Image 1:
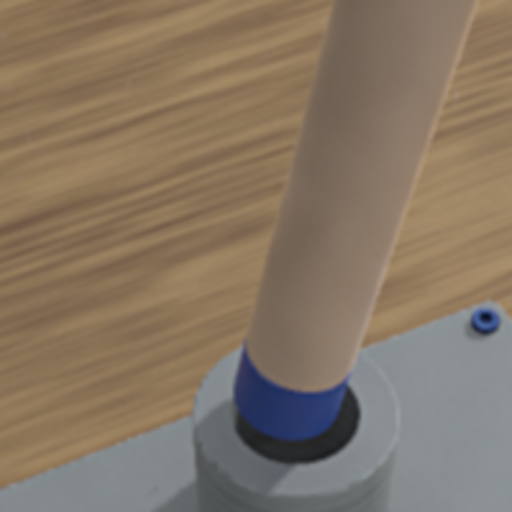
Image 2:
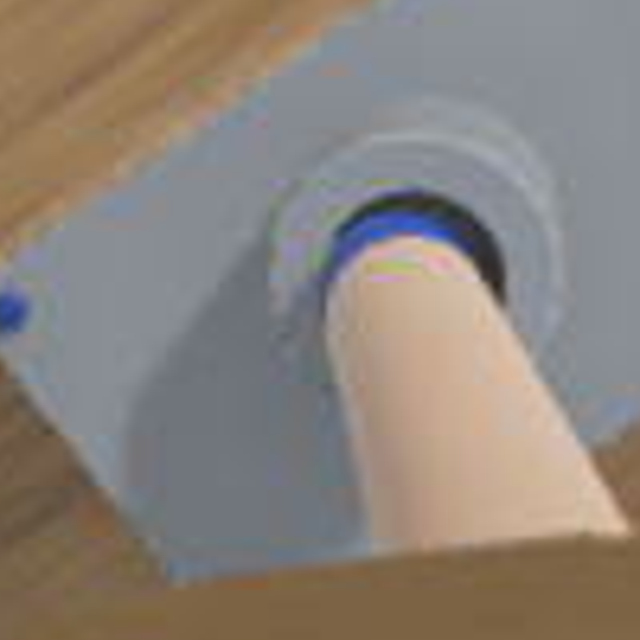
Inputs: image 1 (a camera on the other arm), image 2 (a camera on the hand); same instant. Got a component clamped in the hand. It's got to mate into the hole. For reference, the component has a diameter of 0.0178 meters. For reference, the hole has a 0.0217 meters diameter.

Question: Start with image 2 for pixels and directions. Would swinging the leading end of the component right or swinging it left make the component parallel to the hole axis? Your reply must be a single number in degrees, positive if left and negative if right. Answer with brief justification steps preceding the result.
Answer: Leading end at (395, 287)
50 mm back along its center line: (449, 421)
If it were straight, that would be at (348, 435)
The difference has a component of 92.9 px right
At about 11.18 px/mm, that's 92.9 / 11.18 = 8.3 mm
Its rear end leans asin(8.3 / 50) = 10° that way, so its leading end points left
Final answer: -10
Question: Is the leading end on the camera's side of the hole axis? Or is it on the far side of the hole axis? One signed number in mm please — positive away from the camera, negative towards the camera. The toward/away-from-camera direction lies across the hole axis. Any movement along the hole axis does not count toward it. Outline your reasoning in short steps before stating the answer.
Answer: Image 2: leading end at (395, 287), hole at (414, 280)
Image 1: leading end at (284, 400), hole at (296, 413)
Let g be the gap along the axis, d the offset away from image 2's camera, and s the offset to the right in image 2
s ≈ -1.9 mm
In image 2 it looks 1.4 mm out along the axis: 0.27 g + 0.96 d + 0.02 s = 1.4
In image 1 it looks 2.1 mm out along the axis: 0.63 g - 0.71 d - 0.32 s = 2.1
Solving: g = 3.1 mm, d = 0.6 mm
Final answer: 0.6
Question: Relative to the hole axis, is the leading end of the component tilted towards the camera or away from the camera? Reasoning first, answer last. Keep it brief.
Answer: Leading end at (395, 287)
50 mm back along its center line: (449, 421)
If it were straight, that would be at (348, 435)
The difference has a component of 38.1 px towards the camera
At about 10.67 px/mm, that's 38.1 / 10.67 = 3.6 mm
Its rear end leans asin(3.6 / 50) = 4° that way, so its leading end points away from the camera
Final answer: away
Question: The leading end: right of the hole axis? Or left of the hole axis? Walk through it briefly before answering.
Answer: Leading end at (395, 287), hole at (414, 280)
Gap along the axis ≈ 3.1 mm
Pushed straight in, it lands at (397, 280)
Its miss has a component of 15.9 px left
Scale that way ≈ 8.54 px/mm
Offset = 15.9 / 8.54 = 1.9 mm
Final answer: left
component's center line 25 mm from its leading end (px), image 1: (315, 299)
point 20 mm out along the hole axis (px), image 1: (297, 332)
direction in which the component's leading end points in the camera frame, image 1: [-0.22, 0.50, 0.84]
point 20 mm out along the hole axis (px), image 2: (400, 329)
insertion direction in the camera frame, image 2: [-0.01, -0.18, 0.98]
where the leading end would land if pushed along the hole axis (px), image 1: (284, 411)
